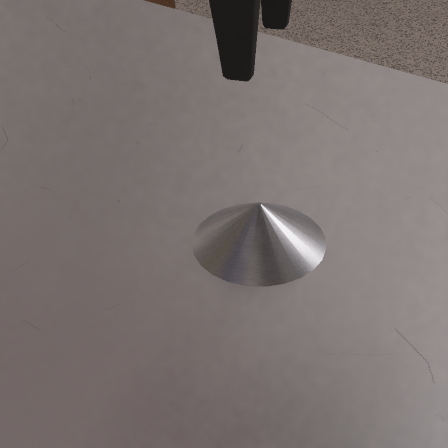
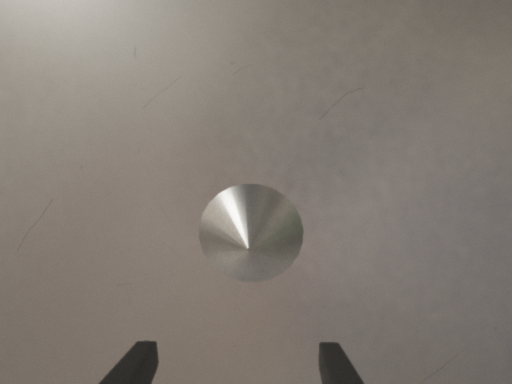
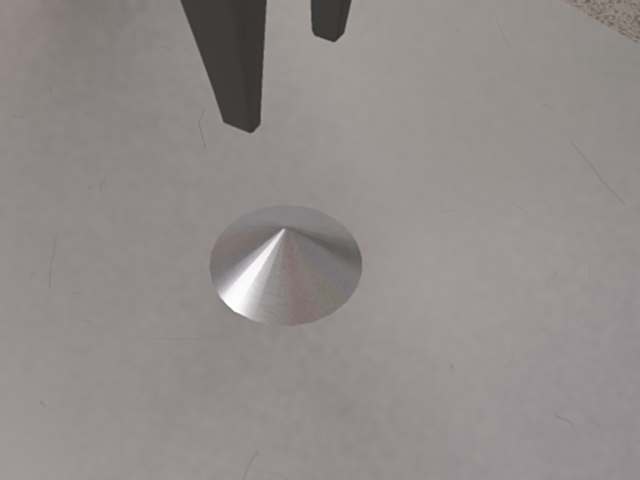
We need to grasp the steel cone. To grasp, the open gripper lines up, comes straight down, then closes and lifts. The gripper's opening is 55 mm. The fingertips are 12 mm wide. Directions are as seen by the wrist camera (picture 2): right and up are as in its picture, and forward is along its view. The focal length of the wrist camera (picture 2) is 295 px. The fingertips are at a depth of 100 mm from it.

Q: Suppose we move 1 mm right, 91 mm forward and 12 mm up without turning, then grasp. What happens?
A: It slips out of the fingers as they lift.

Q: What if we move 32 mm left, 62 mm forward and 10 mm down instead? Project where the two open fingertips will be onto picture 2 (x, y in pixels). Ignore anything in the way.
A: (136, 309) and (235, 310)
